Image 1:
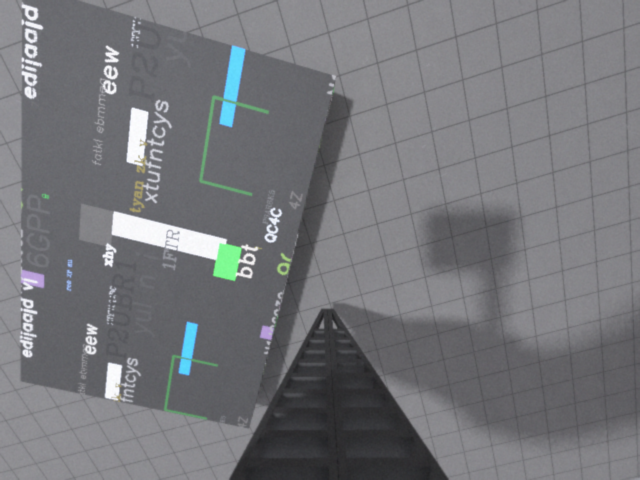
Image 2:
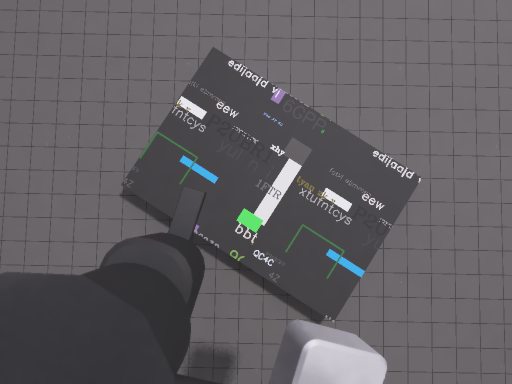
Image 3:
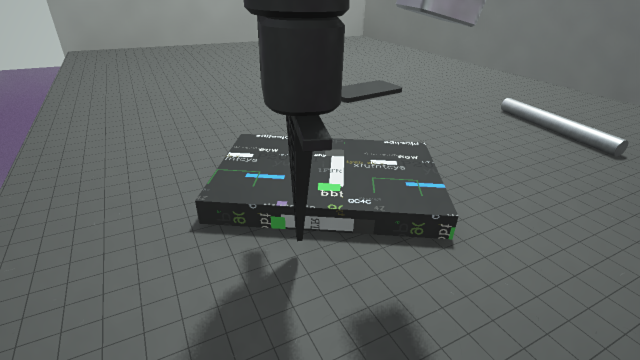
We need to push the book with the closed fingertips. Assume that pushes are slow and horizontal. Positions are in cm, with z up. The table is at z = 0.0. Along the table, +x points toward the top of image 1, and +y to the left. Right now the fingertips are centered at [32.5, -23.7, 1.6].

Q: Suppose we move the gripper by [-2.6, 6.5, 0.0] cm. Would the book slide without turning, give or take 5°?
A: No

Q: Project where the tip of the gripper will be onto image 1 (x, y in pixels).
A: [225, 347]

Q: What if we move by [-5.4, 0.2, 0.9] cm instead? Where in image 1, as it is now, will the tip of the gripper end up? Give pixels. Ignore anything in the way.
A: [324, 396]

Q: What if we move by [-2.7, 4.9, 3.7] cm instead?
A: [232, 396]
